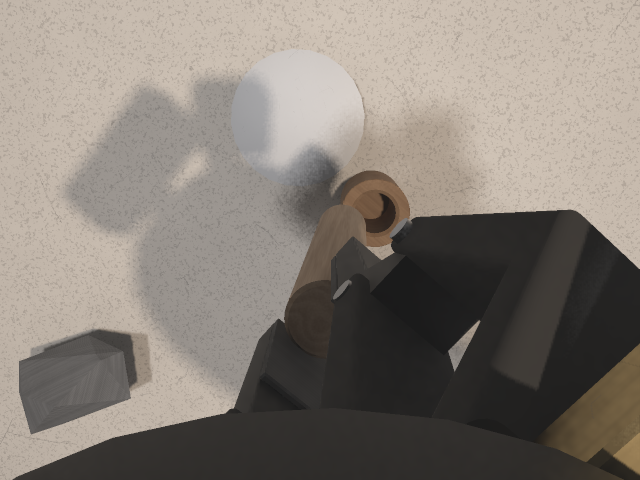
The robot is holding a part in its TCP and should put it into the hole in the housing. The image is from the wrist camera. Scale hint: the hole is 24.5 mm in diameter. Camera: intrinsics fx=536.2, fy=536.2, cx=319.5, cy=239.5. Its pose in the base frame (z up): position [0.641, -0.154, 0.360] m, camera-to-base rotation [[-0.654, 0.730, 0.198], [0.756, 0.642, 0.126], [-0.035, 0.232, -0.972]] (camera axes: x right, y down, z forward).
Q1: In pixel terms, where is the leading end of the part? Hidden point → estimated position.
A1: (342,227)
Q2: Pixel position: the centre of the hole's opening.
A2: (375,213)
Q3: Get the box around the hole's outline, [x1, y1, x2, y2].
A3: [354, 193, 396, 233]
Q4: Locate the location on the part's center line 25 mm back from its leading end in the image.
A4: (339,240)
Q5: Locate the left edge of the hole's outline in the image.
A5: (354,213)
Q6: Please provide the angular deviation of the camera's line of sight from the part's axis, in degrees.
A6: 13°
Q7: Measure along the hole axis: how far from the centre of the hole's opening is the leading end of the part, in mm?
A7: Hard to tell when looking along the axis: about 61 to 94 mm. A side view would settle it.
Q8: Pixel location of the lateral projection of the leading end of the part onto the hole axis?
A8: (385,242)
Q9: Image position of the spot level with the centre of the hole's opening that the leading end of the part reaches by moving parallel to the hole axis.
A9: (341,202)
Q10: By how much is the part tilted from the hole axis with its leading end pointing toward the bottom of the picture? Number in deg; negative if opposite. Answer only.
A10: 0
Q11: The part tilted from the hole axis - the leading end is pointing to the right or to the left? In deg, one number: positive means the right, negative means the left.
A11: 2
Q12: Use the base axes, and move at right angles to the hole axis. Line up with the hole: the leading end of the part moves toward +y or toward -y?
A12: +y
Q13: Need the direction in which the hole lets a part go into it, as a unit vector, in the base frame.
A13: [0.00, 0.00, -1.00]
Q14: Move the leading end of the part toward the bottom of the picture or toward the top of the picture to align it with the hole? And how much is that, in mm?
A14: Down, 7 mm
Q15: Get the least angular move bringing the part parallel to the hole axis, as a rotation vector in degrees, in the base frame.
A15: [-2, -2, 0]
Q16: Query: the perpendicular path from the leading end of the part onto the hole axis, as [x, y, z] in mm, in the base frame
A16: [-7.9, 19.5, 0.0]
